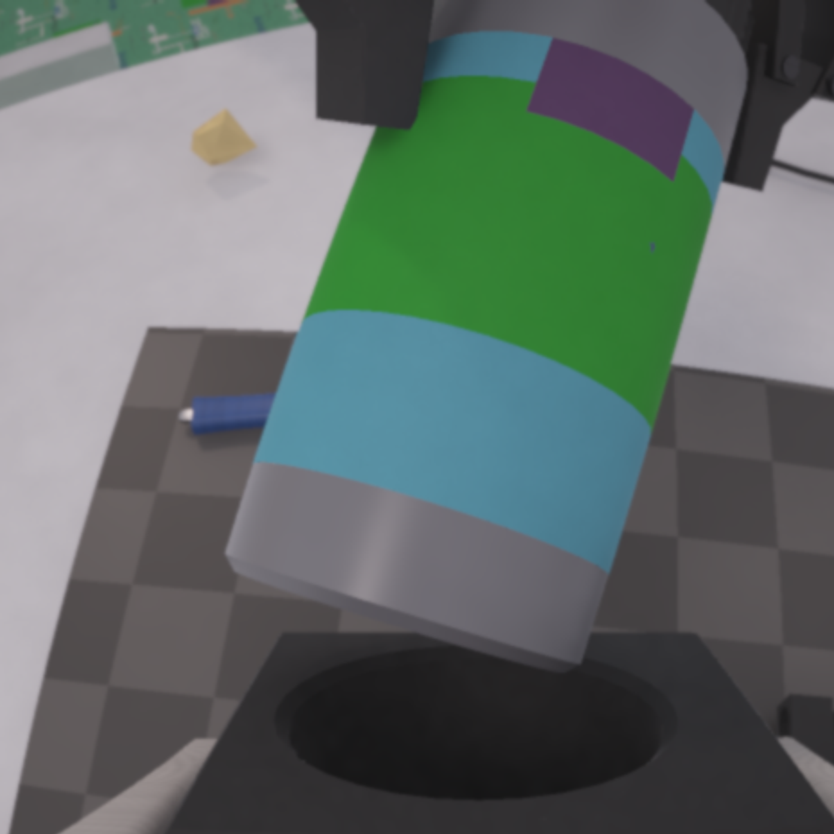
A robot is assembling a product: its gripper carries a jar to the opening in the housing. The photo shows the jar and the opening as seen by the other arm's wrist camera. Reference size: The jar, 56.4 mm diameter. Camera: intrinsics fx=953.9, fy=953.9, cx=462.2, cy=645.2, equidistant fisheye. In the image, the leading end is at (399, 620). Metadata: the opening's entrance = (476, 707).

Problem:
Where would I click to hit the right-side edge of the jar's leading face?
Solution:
(561, 671)
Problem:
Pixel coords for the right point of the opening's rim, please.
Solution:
(660, 705)
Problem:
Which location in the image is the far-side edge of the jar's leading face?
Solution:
(393, 614)
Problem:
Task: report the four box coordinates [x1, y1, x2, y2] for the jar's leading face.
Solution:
[234, 570, 563, 672]
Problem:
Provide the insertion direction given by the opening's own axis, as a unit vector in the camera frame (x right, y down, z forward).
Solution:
[0.00, 0.95, 0.31]
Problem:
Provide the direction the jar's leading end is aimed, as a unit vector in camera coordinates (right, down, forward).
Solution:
[-0.30, 0.95, 0.04]
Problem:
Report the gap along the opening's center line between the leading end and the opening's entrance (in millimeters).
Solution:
13 mm
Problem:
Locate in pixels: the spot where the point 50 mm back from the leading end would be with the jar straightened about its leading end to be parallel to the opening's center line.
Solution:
(394, 286)
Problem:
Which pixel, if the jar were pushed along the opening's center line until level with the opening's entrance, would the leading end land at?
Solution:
(400, 698)
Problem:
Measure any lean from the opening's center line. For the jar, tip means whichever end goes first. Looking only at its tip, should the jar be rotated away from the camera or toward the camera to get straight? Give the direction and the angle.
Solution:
Away from the camera, 15°
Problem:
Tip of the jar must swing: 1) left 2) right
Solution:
2
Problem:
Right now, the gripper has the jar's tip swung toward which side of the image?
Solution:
Left
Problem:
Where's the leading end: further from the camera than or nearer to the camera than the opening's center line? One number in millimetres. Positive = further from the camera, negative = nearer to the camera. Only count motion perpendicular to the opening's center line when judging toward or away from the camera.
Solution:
4
